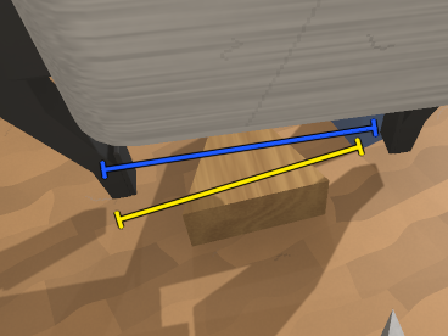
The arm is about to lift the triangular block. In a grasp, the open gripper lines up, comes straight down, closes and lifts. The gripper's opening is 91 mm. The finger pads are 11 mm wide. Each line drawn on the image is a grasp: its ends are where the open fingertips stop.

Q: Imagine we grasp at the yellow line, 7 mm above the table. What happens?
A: It's held firmly, and lifts cleanly.
